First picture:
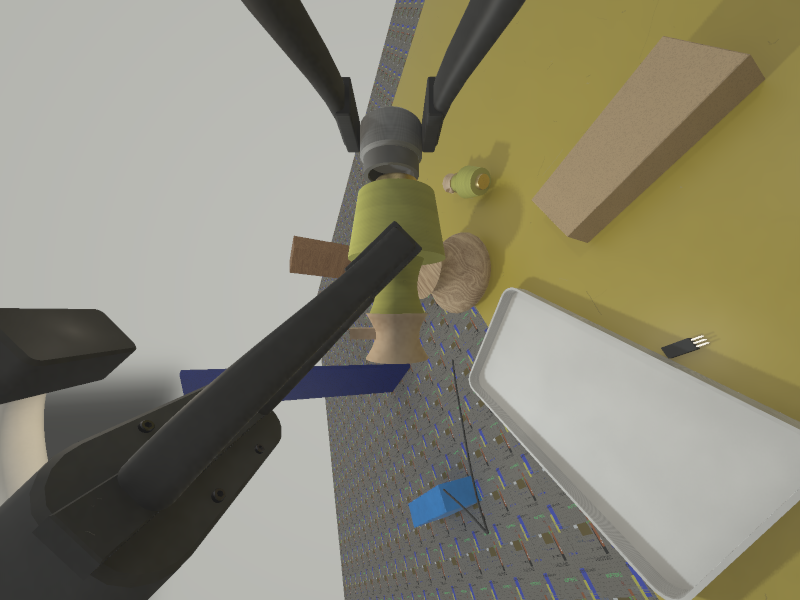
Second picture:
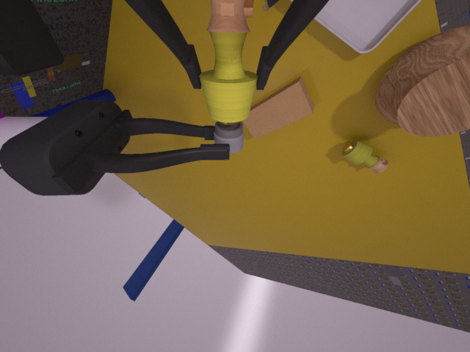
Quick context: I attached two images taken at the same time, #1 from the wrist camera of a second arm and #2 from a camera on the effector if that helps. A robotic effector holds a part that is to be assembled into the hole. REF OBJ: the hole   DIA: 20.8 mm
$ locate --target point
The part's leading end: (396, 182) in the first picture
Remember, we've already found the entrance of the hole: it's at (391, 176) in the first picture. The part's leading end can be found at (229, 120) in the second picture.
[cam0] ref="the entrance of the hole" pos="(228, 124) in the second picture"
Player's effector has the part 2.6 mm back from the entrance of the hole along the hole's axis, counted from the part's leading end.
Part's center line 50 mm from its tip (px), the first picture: (396, 289)
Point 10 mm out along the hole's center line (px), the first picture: (391, 197)
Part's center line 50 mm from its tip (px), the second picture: (228, 52)
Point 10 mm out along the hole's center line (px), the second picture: (228, 113)
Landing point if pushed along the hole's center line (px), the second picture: (229, 123)
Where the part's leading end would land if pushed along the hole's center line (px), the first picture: (396, 177)
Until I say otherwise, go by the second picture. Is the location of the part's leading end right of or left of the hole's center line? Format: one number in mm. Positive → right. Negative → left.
0.2
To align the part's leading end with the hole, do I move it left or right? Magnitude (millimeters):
Left, 0.2 mm
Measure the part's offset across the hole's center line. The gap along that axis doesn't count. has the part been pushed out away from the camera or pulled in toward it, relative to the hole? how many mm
pushed out away from the camera, 2.4 mm
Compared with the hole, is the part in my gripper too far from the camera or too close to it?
It's too far from the camera.
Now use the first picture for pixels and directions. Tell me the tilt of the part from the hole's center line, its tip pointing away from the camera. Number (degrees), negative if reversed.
0
